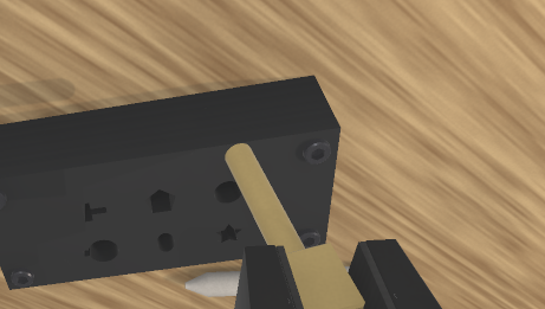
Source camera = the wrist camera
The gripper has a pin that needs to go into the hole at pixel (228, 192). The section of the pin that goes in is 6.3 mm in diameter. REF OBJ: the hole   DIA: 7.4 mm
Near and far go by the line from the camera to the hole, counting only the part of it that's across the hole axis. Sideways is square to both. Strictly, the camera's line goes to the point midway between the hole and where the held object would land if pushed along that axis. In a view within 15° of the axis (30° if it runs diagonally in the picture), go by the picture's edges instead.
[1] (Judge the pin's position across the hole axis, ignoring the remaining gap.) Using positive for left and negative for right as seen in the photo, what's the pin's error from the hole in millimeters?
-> -5 mm
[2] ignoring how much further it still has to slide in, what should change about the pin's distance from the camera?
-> make it farther
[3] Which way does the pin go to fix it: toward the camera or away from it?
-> Away from the camera, 18 mm.
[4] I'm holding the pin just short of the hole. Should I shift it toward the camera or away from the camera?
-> I should shift it away from the camera.
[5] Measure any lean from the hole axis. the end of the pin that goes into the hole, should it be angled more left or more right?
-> right
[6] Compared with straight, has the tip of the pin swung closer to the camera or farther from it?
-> closer
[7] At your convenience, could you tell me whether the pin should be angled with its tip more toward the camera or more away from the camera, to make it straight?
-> Away
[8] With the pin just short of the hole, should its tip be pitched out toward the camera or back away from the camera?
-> Back away from the camera
